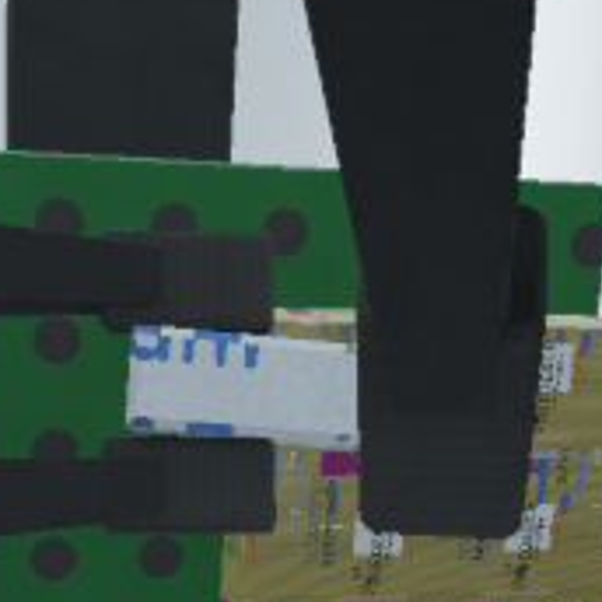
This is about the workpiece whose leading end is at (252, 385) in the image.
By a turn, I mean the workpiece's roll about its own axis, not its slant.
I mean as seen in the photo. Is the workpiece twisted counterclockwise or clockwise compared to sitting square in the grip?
clockwise
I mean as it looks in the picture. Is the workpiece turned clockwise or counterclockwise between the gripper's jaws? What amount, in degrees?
clockwise, 4.8°
